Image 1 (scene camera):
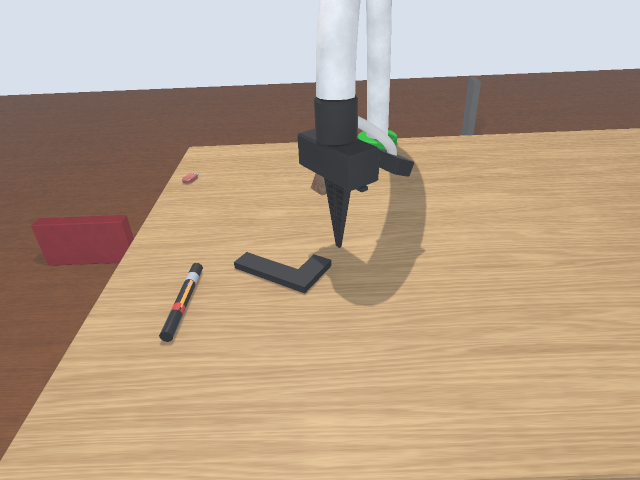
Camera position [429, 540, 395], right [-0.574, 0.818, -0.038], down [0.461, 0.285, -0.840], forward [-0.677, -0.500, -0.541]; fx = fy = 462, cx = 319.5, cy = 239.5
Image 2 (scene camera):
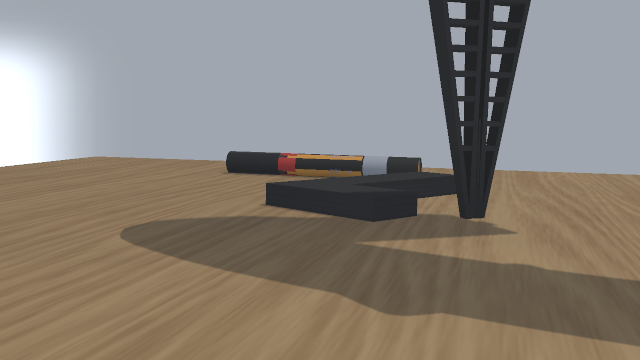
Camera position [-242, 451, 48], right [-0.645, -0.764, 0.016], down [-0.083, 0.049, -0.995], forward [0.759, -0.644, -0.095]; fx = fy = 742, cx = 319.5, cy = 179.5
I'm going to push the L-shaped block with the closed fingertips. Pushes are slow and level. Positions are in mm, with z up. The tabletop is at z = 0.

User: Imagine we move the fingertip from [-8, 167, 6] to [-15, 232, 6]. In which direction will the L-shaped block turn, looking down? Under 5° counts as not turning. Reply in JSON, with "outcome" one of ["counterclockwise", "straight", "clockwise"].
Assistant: {"outcome": "clockwise"}
